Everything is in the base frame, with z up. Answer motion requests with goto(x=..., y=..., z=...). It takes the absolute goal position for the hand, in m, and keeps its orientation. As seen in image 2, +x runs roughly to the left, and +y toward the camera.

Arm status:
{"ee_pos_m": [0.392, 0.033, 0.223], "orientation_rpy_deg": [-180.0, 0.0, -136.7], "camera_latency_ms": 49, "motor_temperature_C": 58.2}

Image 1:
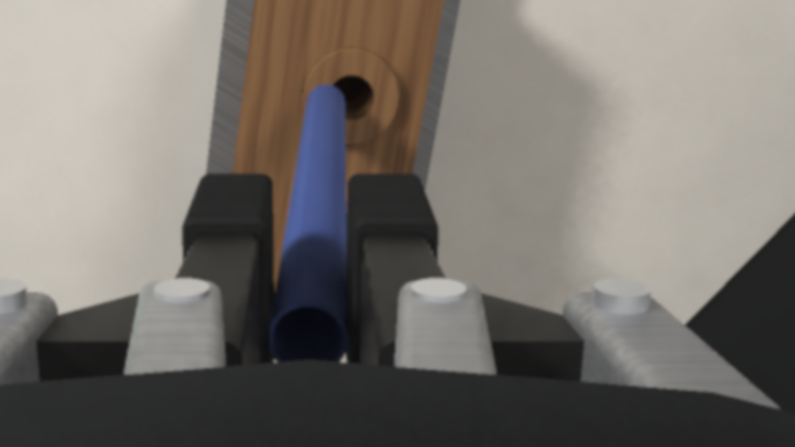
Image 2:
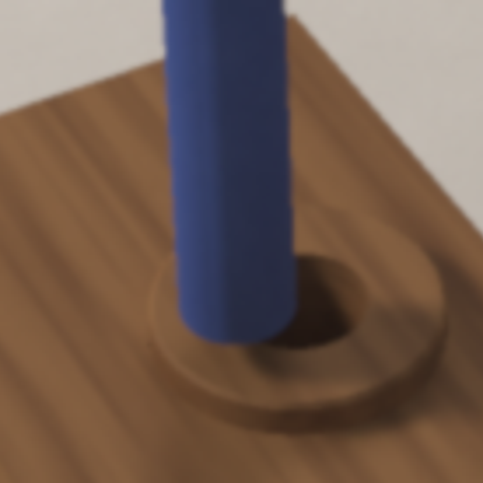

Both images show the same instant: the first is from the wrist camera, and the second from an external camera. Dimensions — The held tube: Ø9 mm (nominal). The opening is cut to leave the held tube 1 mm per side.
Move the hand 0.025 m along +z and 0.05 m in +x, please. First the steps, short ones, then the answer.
Now at [0.392, 0.033, 0.223]
Move by [0.050, 0.000, 0.025]
x: 0.392 + 0.050 = 0.442
y: 0.033 + 0.000 = 0.033
z: 0.223 + 0.025 = 0.248
Answer: goto(x=0.442, y=0.033, z=0.248)
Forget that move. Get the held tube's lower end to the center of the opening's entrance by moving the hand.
goto(x=0.388, y=0.028, z=0.219)
